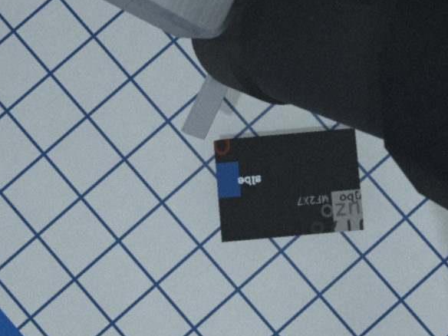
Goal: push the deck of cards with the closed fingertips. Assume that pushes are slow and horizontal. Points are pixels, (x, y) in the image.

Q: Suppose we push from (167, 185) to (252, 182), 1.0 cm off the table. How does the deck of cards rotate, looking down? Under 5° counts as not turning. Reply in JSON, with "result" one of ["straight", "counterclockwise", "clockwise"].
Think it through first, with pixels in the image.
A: In the image, it goes mostly right.
The center of mass is at (288, 182).
The push's line passes through the center of mass.
Pushing right, through the center of mass, slides it with almost no turn.
Answer: {"result": "straight"}
